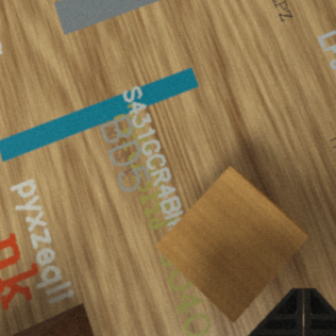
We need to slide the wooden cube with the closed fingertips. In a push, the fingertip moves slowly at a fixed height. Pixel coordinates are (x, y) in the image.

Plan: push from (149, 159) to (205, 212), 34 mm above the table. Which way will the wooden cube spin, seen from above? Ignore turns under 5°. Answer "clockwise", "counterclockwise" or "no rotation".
no rotation
